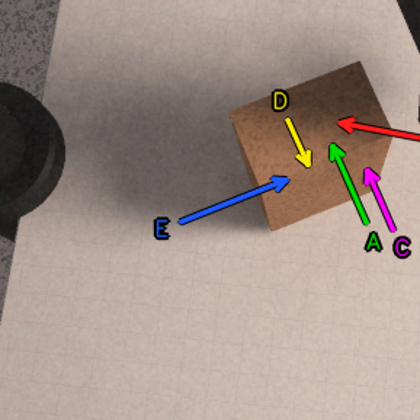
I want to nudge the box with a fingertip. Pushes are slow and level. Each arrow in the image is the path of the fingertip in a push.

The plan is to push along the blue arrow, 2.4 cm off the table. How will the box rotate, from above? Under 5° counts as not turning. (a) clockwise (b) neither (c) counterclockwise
b
